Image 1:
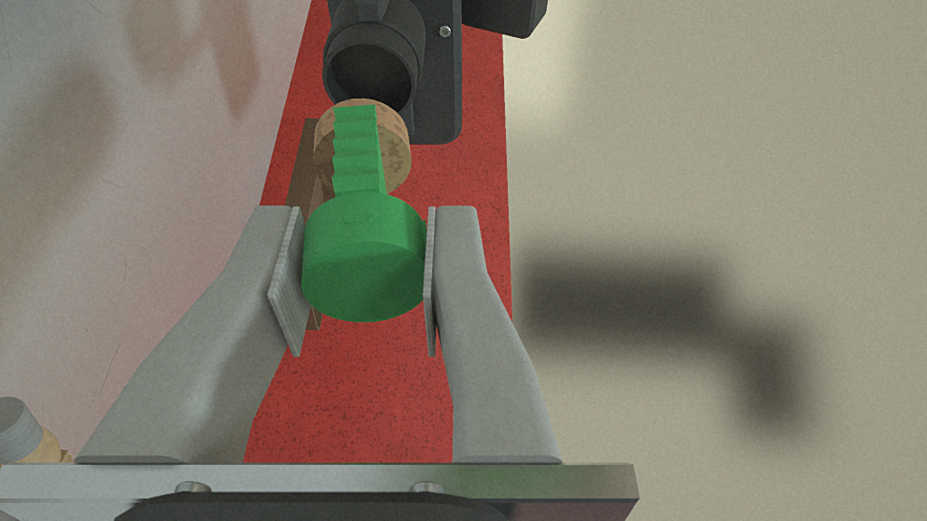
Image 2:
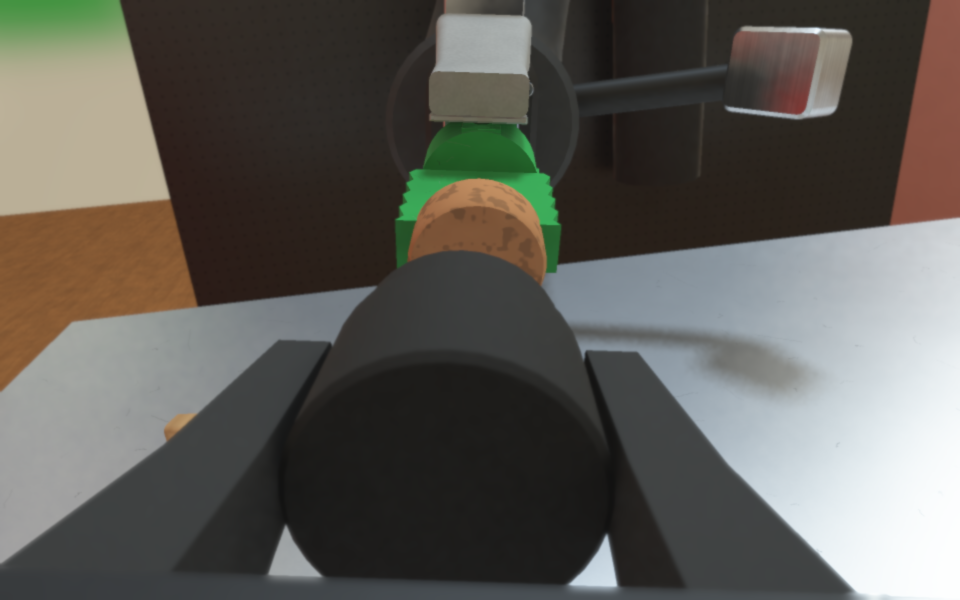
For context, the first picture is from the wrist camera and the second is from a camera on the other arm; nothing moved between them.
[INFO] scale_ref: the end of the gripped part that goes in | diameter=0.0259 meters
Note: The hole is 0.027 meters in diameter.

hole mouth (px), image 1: [369, 83]
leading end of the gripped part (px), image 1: [362, 136]
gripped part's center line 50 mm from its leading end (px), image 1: [367, 270]
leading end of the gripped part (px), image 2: [476, 268]
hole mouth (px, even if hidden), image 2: [460, 348]
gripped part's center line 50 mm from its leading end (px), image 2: [479, 175]
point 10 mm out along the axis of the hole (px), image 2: [462, 320]
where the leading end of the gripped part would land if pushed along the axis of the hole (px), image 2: [473, 338]
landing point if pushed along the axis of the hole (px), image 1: [373, 78]
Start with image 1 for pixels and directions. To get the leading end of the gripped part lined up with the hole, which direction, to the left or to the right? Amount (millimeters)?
left, 1.0 mm
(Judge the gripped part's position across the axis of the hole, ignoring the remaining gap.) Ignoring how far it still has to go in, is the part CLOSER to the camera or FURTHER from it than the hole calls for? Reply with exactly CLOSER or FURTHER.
CLOSER
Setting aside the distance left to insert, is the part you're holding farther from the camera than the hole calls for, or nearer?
Nearer
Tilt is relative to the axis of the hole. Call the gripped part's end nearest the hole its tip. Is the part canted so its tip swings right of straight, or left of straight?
Left
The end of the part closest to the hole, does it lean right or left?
It leans left.
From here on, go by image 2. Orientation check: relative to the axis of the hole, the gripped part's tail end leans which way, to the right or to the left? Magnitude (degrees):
left, 0.7 degrees
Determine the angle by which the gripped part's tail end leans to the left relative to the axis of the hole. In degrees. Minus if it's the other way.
0.7
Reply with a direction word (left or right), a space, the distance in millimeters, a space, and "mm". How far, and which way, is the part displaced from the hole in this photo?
right 1.7 mm
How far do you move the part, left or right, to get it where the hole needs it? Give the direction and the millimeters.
1.7 mm left
